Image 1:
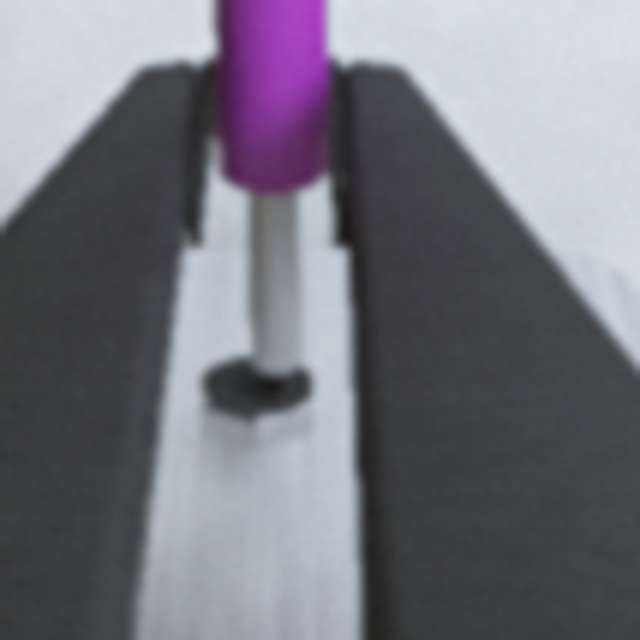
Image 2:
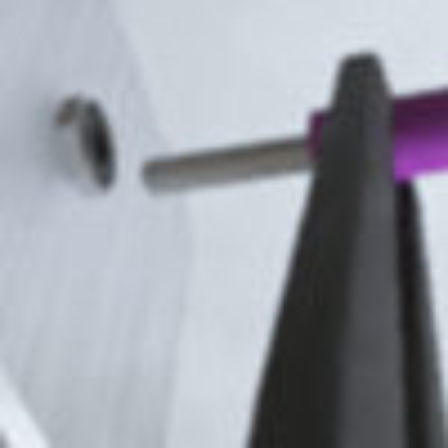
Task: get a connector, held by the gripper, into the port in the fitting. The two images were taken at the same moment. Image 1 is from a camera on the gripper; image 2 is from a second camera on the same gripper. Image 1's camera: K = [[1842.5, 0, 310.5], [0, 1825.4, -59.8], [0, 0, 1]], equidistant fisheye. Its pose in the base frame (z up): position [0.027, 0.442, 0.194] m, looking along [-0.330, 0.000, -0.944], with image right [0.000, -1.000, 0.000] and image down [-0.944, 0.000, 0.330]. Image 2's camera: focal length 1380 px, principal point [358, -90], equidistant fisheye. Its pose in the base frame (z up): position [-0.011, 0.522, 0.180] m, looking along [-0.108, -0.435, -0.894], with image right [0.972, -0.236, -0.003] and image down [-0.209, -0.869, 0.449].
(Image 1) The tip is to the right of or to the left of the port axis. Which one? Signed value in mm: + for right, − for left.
2
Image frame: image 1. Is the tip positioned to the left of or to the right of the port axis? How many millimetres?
2 mm right
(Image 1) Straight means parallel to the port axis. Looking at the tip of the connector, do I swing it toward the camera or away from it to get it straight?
Toward
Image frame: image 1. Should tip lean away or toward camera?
toward
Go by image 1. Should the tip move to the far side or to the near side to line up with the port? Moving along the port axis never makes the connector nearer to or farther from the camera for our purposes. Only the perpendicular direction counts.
Far side
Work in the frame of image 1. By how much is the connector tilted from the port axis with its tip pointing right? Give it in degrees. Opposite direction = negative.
0.2
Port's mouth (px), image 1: [257, 385]
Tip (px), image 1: [276, 365]
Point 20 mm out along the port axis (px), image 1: [254, 171]
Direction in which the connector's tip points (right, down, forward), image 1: [0.00, 0.93, 0.37]
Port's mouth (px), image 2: [99, 144]
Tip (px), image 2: [146, 178]
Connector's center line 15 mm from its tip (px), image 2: [289, 155]
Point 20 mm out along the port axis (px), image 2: [285, 109]
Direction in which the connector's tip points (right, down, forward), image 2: [-0.97, 0.19, 0.15]
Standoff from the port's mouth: 5 mm
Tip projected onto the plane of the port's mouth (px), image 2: [97, 186]
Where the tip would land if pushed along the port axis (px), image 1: [276, 419]
